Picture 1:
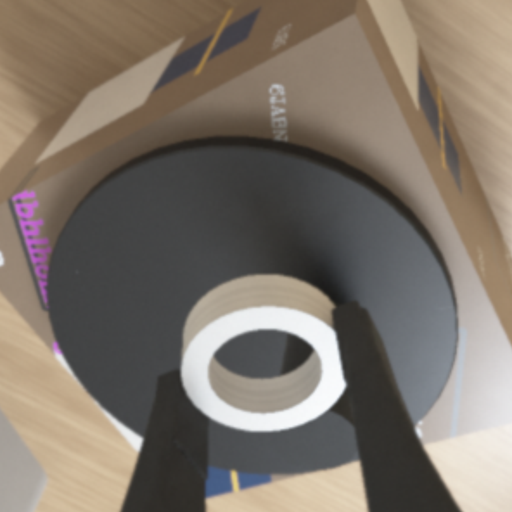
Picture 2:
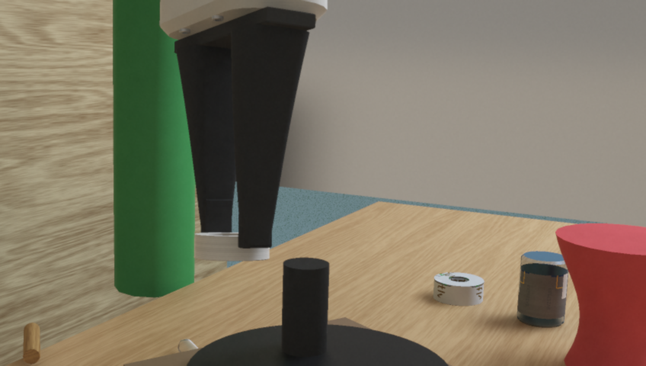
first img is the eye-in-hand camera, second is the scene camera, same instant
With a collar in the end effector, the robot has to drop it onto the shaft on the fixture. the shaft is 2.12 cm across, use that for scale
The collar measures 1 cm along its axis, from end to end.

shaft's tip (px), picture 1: (313, 440)
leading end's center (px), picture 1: (262, 338)
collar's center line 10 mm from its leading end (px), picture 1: (264, 371)
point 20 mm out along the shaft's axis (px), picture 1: (304, 506)
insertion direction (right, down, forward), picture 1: [0.20, -0.64, 0.74]
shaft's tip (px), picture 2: (306, 263)
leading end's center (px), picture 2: (231, 258)
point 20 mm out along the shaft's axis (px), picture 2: (307, 220)
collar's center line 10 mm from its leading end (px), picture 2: (232, 235)
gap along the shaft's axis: 5.4 mm
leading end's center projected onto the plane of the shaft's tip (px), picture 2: (231, 270)
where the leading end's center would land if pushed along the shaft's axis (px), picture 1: (266, 322)
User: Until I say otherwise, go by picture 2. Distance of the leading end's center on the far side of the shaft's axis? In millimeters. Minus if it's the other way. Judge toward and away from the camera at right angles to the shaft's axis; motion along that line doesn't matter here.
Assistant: -13.5
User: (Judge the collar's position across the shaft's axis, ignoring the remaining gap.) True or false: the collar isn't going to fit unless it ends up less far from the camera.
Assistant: False
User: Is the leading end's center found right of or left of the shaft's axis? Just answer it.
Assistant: left
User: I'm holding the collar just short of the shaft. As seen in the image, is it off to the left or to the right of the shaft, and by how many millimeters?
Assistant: To the left, 33.2 mm
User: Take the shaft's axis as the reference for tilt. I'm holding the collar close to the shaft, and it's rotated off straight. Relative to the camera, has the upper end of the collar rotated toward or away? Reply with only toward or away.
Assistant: away
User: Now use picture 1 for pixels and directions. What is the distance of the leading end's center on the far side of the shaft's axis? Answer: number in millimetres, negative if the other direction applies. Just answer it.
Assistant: -32.7
